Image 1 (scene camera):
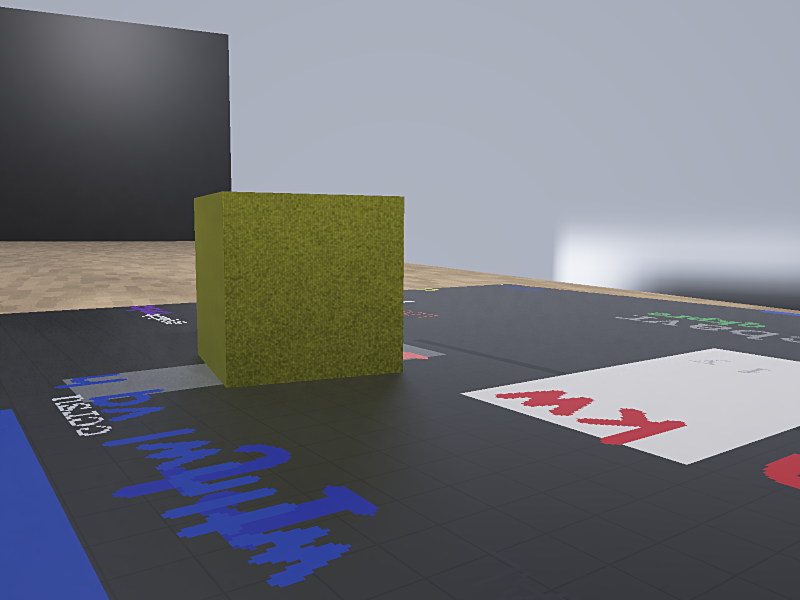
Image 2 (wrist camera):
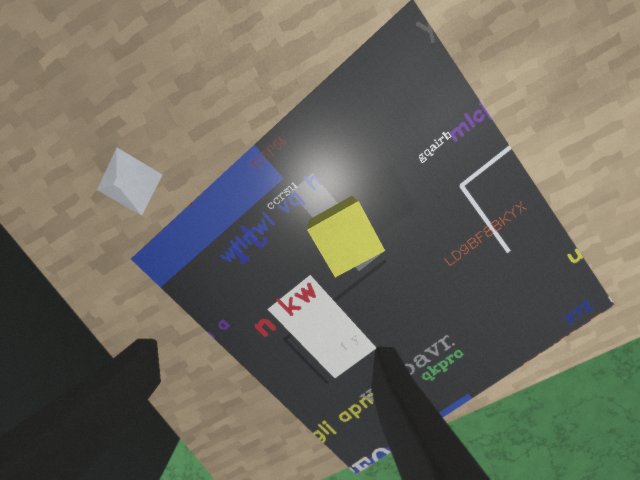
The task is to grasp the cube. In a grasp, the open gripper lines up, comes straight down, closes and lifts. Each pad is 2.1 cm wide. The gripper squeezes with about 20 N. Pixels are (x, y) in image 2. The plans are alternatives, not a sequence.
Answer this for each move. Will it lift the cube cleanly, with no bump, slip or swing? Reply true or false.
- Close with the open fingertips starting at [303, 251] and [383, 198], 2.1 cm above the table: true
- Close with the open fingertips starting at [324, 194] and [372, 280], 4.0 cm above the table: true
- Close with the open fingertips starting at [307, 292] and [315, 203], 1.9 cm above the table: false
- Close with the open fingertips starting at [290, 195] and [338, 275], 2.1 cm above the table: true
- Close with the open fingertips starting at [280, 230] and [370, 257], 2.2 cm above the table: false
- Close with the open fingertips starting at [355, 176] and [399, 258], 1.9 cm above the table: false
